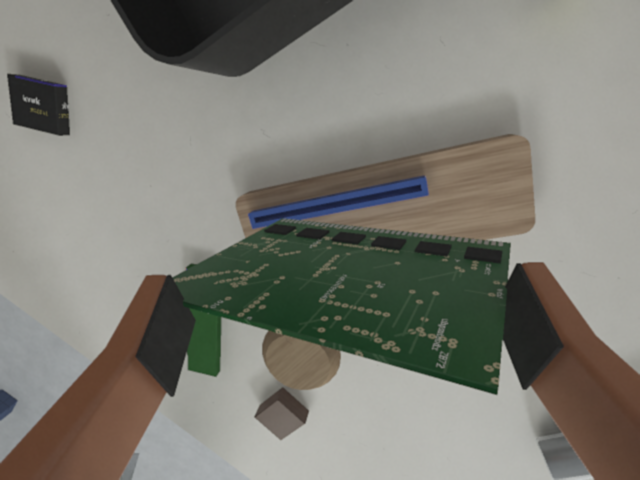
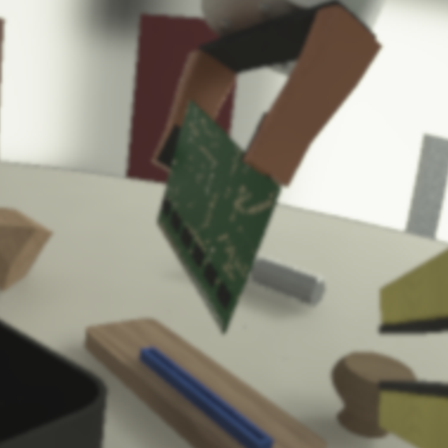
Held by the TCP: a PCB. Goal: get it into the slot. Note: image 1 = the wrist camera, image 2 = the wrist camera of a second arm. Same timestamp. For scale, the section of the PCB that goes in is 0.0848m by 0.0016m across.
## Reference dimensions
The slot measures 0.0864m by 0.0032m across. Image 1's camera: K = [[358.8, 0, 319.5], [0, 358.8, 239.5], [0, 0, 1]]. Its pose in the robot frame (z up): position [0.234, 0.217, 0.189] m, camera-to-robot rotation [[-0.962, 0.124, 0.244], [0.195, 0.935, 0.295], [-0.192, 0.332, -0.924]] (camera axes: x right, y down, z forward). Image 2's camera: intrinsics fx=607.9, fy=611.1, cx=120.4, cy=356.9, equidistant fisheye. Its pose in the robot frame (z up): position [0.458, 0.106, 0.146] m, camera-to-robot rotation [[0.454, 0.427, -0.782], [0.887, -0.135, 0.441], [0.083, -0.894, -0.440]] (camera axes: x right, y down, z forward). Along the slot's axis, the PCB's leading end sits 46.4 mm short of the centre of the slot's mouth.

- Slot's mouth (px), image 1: (332, 205)
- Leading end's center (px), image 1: (380, 230)
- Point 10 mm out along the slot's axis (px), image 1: (329, 210)
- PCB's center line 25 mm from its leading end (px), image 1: (353, 256)
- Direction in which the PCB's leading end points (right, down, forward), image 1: [0.46, -0.34, 0.82]
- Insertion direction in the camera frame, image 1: [0.19, -0.33, 0.92]
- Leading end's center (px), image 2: (187, 272)
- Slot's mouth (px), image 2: (200, 389)
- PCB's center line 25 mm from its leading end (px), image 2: (202, 225)
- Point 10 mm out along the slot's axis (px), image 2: (203, 369)
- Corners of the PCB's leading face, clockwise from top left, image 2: (156, 225), (159, 225), (223, 331), (220, 331)
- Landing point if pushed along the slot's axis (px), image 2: (174, 364)
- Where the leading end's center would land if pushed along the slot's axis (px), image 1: (383, 201)

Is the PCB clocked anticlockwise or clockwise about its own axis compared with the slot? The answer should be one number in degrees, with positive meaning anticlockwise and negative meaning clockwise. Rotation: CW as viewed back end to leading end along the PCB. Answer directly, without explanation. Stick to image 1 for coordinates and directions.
-11

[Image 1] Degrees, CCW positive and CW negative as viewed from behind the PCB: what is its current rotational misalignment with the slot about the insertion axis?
-11°

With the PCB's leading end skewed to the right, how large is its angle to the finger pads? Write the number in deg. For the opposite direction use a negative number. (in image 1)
26

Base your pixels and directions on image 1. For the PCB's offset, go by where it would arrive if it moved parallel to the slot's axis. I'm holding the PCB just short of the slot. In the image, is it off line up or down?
up

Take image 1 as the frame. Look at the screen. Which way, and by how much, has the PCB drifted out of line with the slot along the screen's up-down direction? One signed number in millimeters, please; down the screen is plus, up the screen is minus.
-3.2 mm

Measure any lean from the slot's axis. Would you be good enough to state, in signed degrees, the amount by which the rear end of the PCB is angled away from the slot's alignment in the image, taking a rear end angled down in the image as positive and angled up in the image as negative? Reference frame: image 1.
+3°
